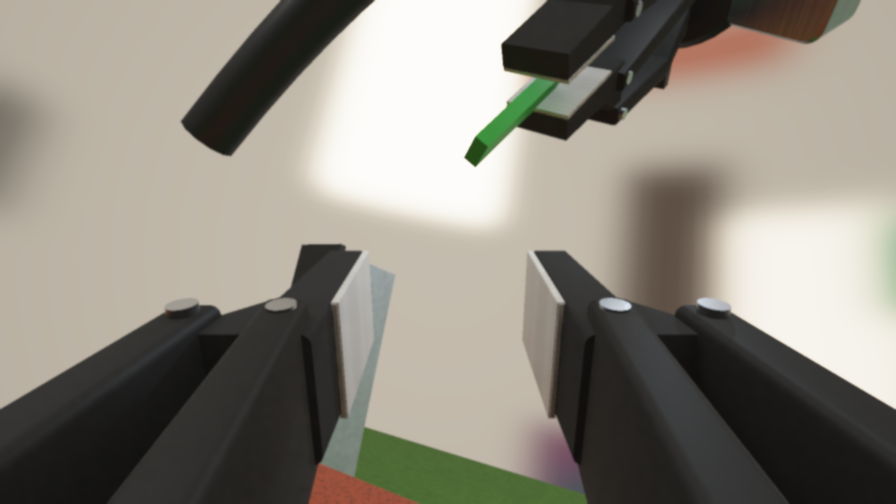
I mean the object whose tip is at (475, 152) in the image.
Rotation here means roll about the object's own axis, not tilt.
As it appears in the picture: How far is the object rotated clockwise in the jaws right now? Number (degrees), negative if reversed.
32

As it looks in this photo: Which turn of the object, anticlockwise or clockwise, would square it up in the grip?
anticlockwise

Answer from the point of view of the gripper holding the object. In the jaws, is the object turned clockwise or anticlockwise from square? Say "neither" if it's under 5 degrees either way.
anticlockwise

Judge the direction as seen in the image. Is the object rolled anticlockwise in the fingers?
no
